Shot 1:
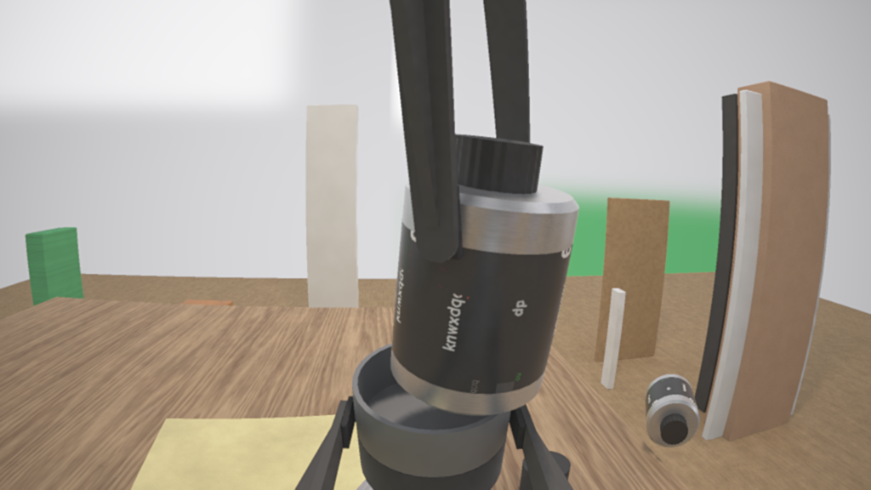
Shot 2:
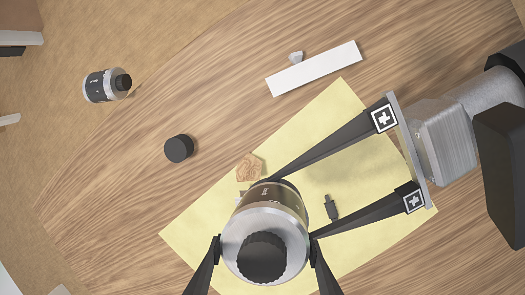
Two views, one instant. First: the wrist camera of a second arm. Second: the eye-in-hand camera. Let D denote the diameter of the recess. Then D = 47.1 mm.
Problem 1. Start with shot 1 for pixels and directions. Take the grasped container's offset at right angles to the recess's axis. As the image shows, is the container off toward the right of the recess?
Yes

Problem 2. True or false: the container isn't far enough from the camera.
True

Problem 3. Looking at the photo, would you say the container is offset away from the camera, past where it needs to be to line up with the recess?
No

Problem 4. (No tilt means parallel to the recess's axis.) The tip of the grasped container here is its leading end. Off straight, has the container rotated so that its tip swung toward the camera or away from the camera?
Toward the camera

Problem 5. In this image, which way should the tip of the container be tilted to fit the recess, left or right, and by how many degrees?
Right, 5 degrees

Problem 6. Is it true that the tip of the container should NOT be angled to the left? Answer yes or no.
yes

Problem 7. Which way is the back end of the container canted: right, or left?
It's canted right.
